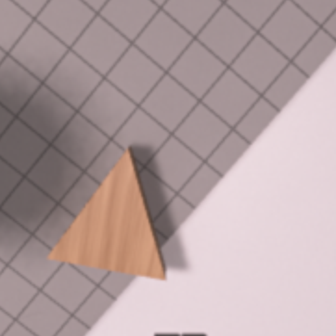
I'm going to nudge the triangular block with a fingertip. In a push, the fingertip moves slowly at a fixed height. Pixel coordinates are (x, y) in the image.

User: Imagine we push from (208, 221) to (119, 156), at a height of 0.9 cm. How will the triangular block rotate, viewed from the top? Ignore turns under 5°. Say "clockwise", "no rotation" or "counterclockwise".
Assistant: counterclockwise
